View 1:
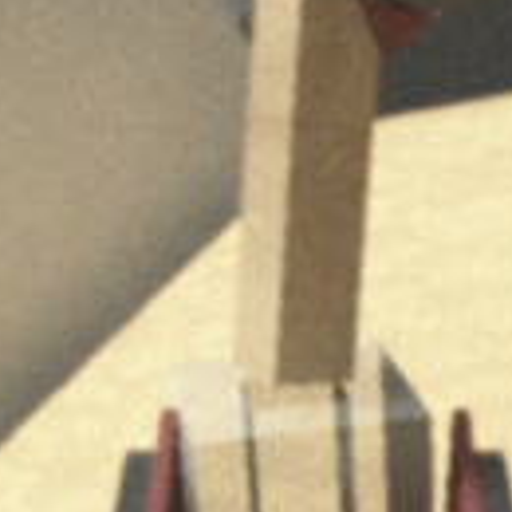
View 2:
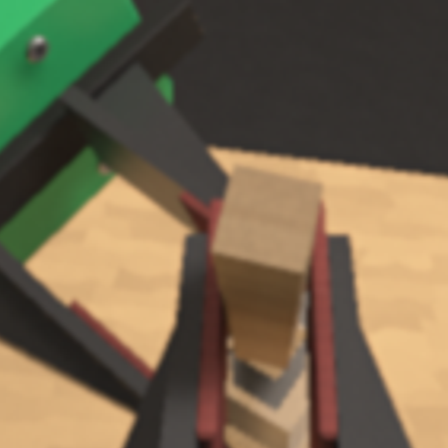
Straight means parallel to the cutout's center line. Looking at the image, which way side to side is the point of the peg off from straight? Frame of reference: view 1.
Left

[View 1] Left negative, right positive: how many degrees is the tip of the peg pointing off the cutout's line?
-8°

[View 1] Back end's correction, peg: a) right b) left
b

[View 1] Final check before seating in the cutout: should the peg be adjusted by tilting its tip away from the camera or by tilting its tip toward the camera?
It should be adjusted by tilting its tip 7° away from the camera.
